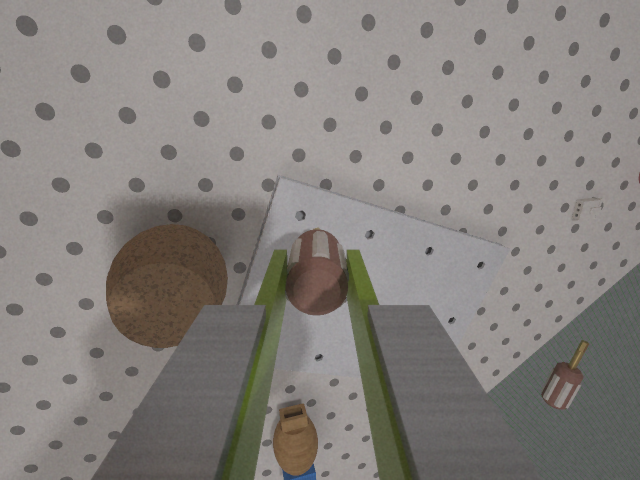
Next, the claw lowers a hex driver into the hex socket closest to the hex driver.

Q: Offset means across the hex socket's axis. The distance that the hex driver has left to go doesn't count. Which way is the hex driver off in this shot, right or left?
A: It's off to the right.
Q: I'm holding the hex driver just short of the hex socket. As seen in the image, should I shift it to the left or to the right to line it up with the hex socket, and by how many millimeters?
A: To the left, 4.8 mm
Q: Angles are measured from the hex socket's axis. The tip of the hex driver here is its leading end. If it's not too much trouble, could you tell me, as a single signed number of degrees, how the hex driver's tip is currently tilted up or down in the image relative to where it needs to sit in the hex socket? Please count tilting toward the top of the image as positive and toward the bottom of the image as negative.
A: -5°
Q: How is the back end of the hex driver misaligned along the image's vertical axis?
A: Tilted up
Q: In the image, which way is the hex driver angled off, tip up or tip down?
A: Tip down
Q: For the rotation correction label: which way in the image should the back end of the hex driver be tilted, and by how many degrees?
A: Right, 14°
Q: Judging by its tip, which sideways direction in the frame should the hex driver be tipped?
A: Left
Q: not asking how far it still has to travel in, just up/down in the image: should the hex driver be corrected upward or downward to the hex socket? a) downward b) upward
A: b
